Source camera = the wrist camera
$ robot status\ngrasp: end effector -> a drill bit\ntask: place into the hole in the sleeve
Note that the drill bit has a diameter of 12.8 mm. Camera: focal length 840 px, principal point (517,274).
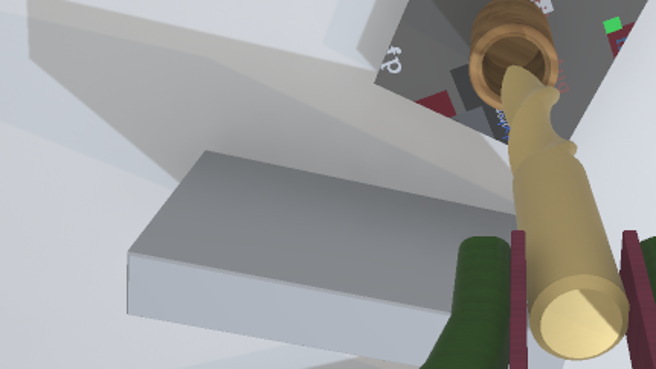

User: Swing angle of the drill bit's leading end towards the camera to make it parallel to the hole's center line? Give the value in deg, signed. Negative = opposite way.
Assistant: 1

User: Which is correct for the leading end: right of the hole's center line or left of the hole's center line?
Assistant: right

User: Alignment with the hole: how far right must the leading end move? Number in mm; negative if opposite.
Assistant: -3

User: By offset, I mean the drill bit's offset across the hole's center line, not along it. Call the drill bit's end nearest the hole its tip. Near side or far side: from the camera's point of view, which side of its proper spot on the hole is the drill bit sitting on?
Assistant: Far side
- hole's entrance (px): (513,69)
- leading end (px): (527,86)
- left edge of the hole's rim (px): (481,73)
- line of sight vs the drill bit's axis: 17 degrees
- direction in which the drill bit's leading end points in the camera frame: [-0.06, -0.49, 0.87]
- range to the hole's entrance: 19.7 cm
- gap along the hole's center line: 3 mm
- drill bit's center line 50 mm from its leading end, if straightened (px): (538,176)
